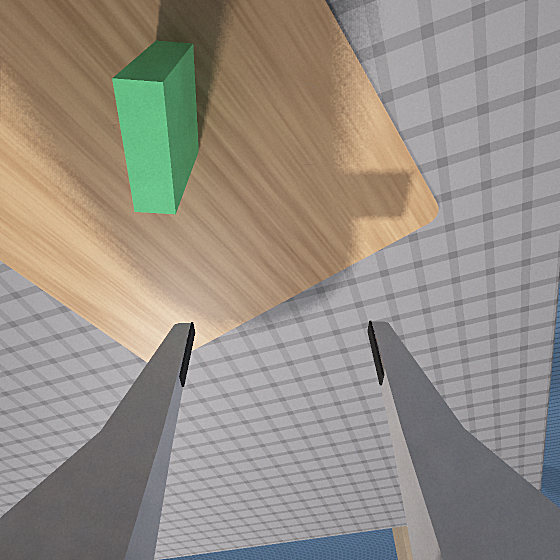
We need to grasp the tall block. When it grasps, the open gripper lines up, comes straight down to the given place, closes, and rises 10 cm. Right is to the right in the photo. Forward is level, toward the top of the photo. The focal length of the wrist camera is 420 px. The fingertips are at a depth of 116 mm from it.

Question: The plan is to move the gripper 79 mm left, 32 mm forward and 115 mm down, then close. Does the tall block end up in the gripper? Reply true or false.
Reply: false

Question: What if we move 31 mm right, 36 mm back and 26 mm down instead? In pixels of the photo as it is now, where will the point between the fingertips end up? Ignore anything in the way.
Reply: [361, 343]

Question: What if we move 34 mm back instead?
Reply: [281, 399]
